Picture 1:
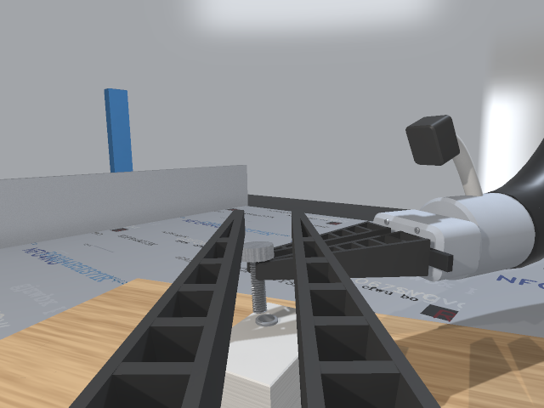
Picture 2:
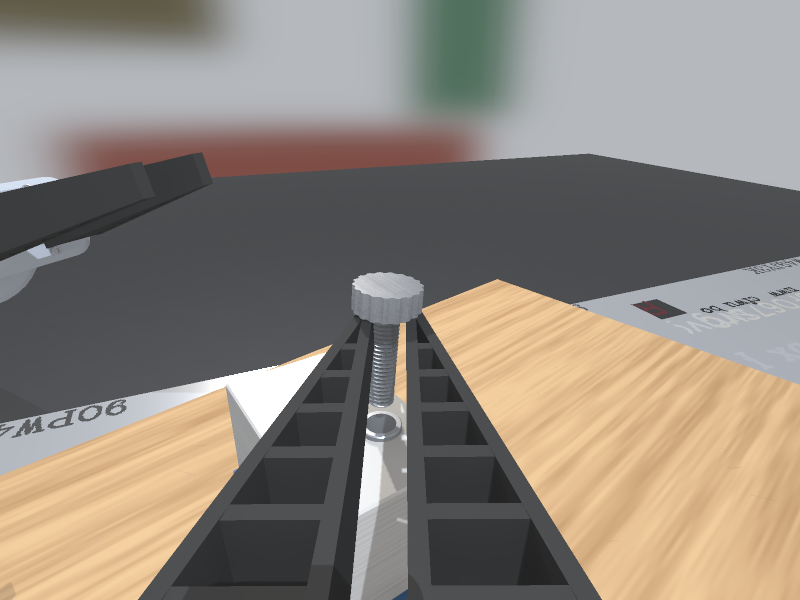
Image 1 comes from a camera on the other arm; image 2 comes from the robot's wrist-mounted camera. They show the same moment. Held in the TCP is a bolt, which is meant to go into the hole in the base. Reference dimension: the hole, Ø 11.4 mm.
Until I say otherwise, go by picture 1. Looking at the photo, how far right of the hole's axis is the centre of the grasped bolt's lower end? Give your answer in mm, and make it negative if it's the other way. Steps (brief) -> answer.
Bottom at (259, 311), hole at (266, 318)
Gap along the axis ≈ 6.6 mm
Pushed straight in, it lands at (260, 320)
Its miss has a component of 6.5 px left
Scale that way ≈ 1.45 px/mm
Offset = 6.5 / 1.45 = 4.5 mm
Answer: -4.5
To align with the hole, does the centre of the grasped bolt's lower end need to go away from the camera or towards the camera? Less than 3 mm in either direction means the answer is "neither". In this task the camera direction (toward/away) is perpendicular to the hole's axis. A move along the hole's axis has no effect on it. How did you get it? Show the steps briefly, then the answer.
Picture 1: bottom at (259, 311), hole at (266, 318)
Picture 2: bottom at (380, 400), hole at (380, 423)
Let g be the gap along the axis, d the offset away from picture 1's camera, and s the offset to the right in picture 1
s ≈ -4.5 mm
In picture 1 it looks 5.0 mm out along the axis: 0.9 g + 0.43 d = 5.0
In picture 2 it looks 0.0 mm across the axis (right is positive): 0.9 d - 0.43 s = 0.0
Solving: g = 6.6 mm, d = -2.2 mm
Answer: neither
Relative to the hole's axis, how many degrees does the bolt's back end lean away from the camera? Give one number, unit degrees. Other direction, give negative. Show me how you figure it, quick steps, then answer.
If it were straight, the bolt would be seen about 66° from end-on
It's seen about 69° from end-on
Its back end leans 69 - 66 = 3° away from the camera, so its bottom points towards the camera
Answer: 3
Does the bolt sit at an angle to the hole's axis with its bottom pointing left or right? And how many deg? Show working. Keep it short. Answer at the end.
Bottom at (259, 311)
30 mm back along its center line: (257, 268)
If it were straight, that would be at (259, 268)
The difference has a component of 2.0 px left
At about 1.49 px/mm, that's 2.0 / 1.49 = 1.3 mm
Its back end leans asin(1.3 / 30) = 2° that way, so its bottom points right
Answer: 2° right
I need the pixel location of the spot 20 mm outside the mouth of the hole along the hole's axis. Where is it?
(266, 290)
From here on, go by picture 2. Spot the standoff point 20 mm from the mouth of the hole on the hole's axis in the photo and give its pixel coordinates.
(380, 377)
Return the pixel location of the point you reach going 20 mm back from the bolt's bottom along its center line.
(383, 353)
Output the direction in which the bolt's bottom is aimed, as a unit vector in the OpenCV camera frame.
[-0.07, 0.92, 0.39]
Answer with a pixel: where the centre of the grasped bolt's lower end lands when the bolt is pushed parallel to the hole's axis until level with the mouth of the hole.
(380, 414)
